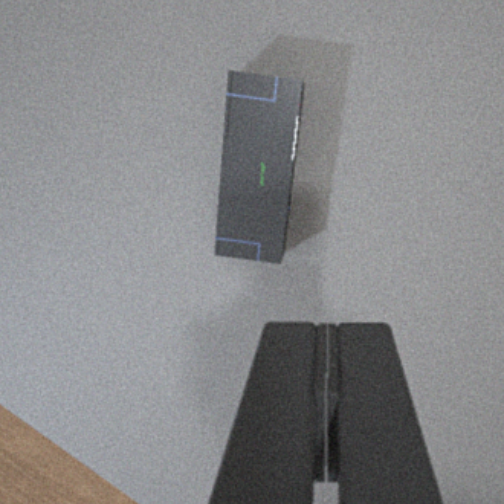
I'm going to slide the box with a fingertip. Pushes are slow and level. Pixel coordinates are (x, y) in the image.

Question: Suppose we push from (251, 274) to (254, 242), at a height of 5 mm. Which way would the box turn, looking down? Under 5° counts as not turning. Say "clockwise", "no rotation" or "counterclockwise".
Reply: no rotation
